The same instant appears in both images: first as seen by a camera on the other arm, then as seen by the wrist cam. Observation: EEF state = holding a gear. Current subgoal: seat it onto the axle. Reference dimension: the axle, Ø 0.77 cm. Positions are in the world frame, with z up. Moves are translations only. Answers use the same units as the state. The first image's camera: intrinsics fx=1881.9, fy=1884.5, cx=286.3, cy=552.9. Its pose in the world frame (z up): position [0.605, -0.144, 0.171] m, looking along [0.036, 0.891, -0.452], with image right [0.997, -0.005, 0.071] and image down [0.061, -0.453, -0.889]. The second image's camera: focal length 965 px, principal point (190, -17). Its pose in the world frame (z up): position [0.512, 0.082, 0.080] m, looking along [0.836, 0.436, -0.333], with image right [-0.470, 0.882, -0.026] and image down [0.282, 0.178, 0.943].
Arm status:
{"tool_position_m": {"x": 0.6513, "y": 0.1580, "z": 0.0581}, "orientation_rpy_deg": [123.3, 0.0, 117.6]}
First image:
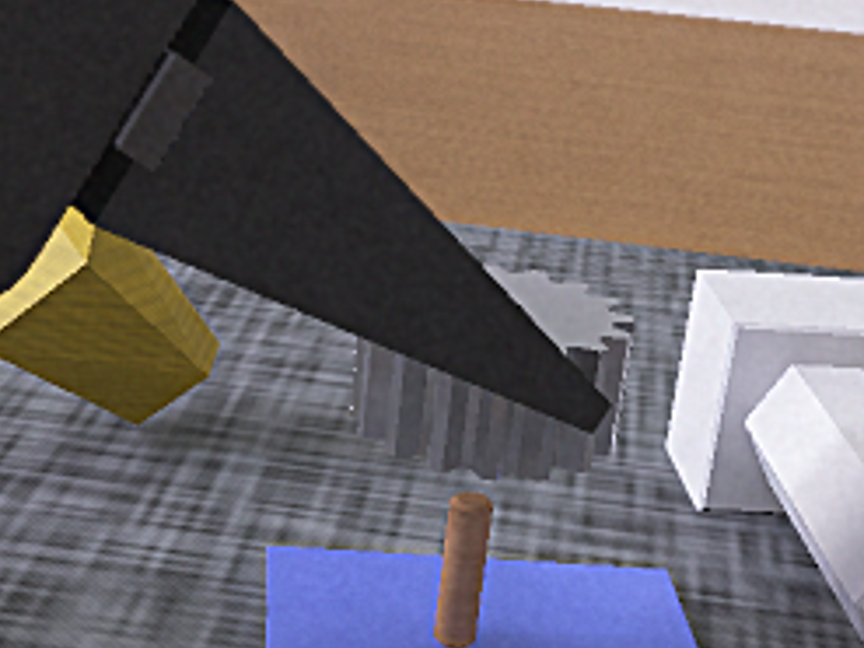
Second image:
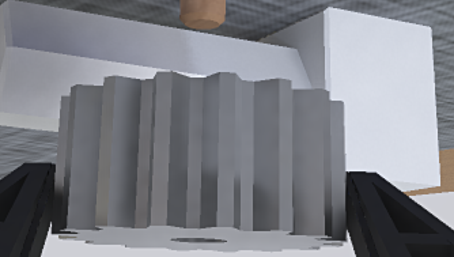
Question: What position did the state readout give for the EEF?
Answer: {"x": 0.6513, "y": 0.1580, "z": 0.0581}
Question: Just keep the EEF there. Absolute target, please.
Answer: {"x": 0.6513, "y": 0.1580, "z": 0.0581}
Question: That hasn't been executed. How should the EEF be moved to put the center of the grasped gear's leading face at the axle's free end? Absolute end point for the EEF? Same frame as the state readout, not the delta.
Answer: {"x": 0.6510, "y": 0.1575, "z": 0.0442}
